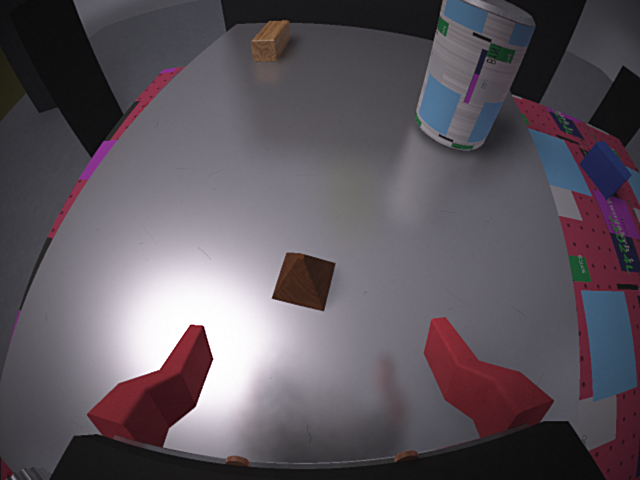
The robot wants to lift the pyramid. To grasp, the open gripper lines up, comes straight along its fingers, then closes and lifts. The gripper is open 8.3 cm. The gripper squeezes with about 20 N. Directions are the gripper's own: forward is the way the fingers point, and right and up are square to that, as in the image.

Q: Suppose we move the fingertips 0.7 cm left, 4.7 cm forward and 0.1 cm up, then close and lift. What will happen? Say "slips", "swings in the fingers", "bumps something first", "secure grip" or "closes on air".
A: slips

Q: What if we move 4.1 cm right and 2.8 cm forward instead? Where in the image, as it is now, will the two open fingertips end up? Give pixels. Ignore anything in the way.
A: (315, 304) and (481, 292)
